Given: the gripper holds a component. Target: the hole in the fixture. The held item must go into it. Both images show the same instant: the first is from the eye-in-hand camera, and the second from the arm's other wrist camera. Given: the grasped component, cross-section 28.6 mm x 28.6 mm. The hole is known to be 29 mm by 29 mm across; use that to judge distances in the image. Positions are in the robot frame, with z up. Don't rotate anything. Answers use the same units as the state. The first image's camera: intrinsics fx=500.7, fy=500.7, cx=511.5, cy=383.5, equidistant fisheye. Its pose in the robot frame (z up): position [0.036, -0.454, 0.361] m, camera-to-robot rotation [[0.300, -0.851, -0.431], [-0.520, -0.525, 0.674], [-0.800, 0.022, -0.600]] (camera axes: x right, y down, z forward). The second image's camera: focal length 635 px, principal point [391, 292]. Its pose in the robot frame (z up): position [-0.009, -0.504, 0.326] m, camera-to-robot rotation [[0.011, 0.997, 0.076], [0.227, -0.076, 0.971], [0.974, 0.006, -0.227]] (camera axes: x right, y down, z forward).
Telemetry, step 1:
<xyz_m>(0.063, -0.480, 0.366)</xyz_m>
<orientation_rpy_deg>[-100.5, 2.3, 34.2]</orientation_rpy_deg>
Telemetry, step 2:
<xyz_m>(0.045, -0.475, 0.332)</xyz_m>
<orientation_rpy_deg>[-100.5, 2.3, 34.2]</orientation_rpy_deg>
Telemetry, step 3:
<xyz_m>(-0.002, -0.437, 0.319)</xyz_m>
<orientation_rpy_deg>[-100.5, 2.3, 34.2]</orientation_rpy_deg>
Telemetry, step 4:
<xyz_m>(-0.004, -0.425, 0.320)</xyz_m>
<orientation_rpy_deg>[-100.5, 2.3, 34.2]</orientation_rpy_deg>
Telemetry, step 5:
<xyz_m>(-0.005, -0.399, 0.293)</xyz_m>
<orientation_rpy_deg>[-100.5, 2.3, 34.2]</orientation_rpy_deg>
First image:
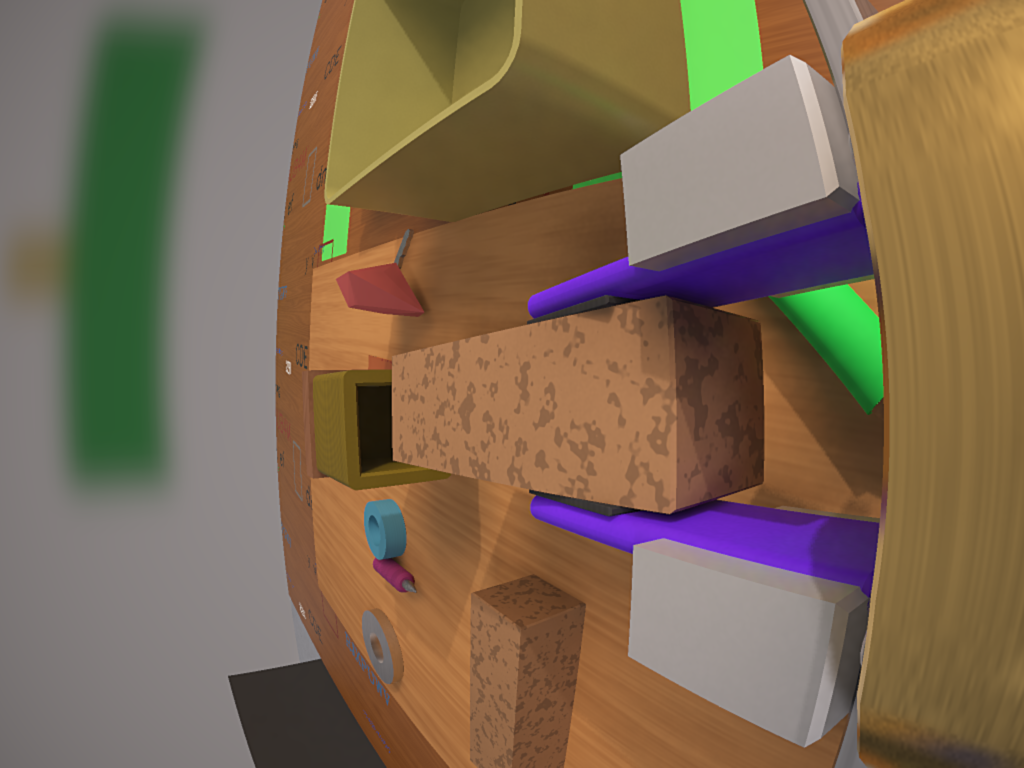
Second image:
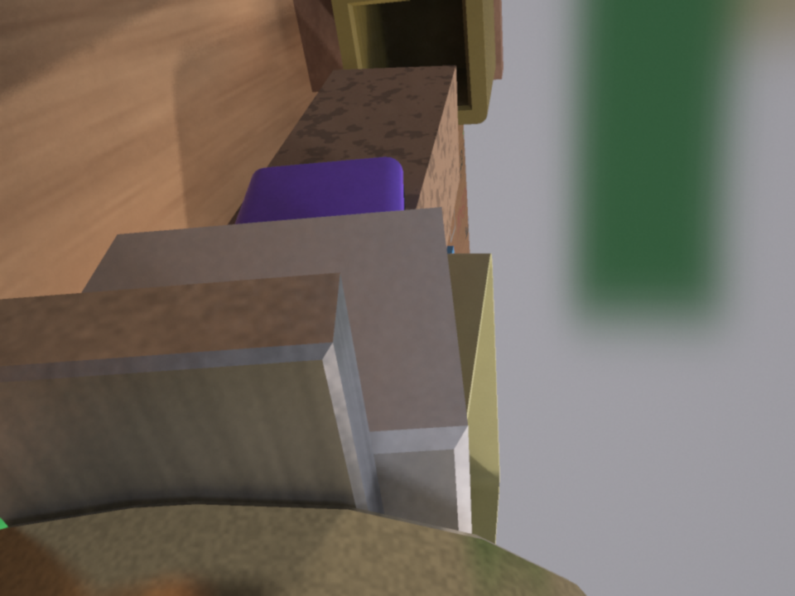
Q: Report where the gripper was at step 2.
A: (0.045, -0.475, 0.332)
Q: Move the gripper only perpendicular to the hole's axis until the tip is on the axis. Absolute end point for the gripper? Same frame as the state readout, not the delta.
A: (-0.011, -0.403, 0.292)
